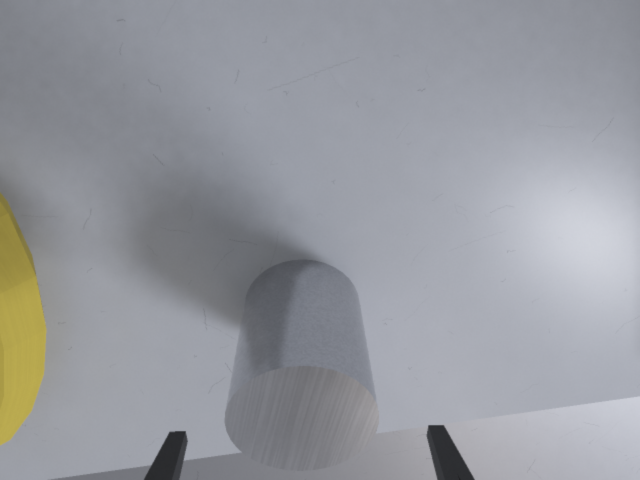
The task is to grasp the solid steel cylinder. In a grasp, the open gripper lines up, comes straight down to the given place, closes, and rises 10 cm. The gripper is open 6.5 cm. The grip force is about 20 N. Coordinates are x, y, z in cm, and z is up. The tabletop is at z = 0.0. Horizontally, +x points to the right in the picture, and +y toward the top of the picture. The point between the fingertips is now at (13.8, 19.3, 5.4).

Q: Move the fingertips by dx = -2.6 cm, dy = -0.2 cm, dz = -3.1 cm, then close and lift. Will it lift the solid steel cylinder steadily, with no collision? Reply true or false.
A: false

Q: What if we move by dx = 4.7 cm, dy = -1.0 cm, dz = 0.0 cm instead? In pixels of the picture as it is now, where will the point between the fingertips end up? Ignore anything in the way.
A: (474, 451)

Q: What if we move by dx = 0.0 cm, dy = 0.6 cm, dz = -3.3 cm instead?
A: (306, 334)
